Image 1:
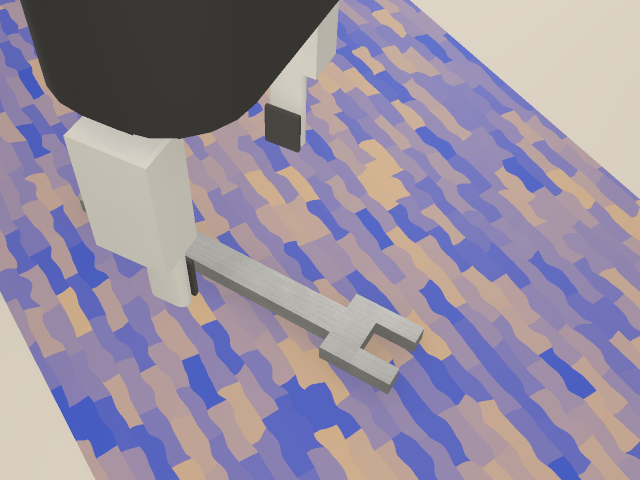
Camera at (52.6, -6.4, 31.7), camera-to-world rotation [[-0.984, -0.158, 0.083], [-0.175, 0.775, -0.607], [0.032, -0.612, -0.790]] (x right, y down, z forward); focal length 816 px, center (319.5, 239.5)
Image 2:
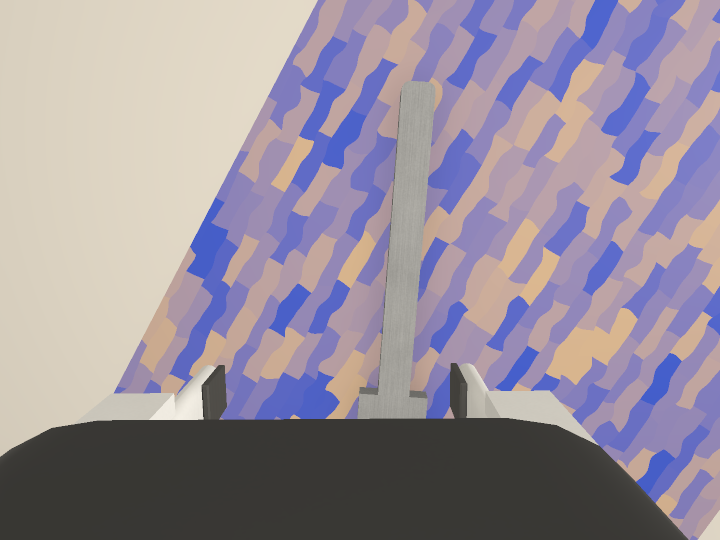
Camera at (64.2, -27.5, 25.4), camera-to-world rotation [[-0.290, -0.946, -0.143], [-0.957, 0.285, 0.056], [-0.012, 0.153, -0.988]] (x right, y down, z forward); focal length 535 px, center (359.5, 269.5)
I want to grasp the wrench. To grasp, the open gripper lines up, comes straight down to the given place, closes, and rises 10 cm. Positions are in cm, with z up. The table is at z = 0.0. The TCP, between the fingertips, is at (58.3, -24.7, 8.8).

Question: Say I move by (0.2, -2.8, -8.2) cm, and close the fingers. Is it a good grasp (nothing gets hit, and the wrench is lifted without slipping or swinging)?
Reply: Yes.

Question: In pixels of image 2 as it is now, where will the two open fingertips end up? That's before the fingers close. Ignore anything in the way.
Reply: (325, 301) and (479, 300)

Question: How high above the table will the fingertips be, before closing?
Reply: 0.6 cm
